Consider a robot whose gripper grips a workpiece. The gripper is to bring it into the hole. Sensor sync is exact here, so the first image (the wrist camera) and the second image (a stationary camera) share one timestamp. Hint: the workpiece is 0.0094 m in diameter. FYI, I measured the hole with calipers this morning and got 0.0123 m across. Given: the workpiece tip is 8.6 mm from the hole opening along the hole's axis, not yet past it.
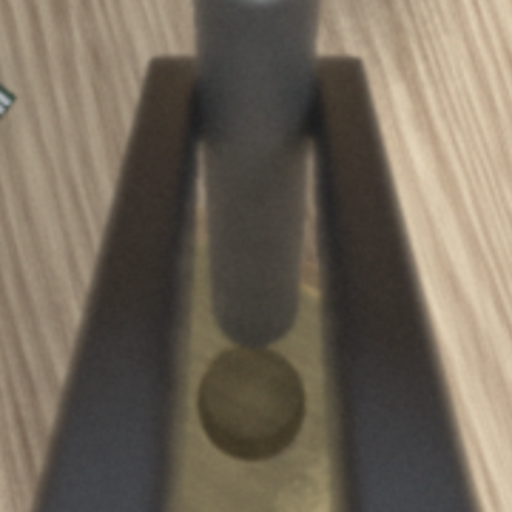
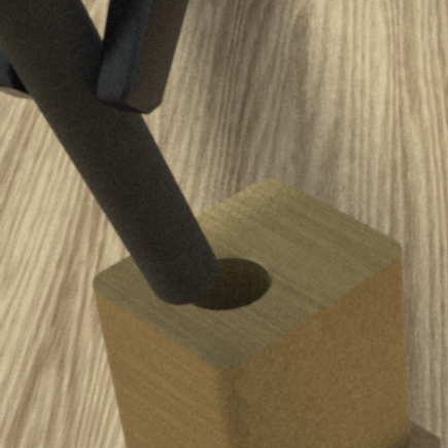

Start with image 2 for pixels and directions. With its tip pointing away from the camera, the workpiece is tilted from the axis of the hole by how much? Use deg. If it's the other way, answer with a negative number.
21

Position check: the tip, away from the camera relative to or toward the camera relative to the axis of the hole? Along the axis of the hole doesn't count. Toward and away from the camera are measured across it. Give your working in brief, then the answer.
Tip at [187, 278], hole at [226, 281]
Gap along the axis ≈ 8.6 mm
Pushed straight in, it lands at [194, 327]
Its miss has a component of 40.7 px toward the camera
Scale that way ≈ 4.4 px/mm
Offset = 40.7 / 4.4 = 9.2 mm
So: toward

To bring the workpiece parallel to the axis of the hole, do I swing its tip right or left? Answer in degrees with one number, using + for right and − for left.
-11

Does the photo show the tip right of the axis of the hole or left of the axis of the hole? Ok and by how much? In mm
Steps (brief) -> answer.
Tip at [187, 278], hole at [226, 281]
Gap along the axis ≈ 8.6 mm
Pushed straight in, it lands at [194, 327]
Its miss has a component of 38.1 px left
Scale that way ≈ 7.25 px/mm
Offset = 38.1 / 7.25 = 5.3 mm
So: left, 5.3 mm
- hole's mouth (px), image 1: [251, 403]
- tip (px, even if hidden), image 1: [255, 308]
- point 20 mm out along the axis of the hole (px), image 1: [250, 428]
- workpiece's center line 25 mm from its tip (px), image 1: [255, 210]
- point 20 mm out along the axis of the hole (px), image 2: [210, 165]
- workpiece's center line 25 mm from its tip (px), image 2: [129, 178]
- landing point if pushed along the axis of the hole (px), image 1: [255, 304]

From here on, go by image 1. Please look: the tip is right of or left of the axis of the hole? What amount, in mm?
right, 0.4 mm

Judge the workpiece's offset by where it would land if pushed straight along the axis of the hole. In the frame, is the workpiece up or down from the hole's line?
It's up from the line in the frame.

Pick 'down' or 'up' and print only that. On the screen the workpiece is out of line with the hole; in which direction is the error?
up
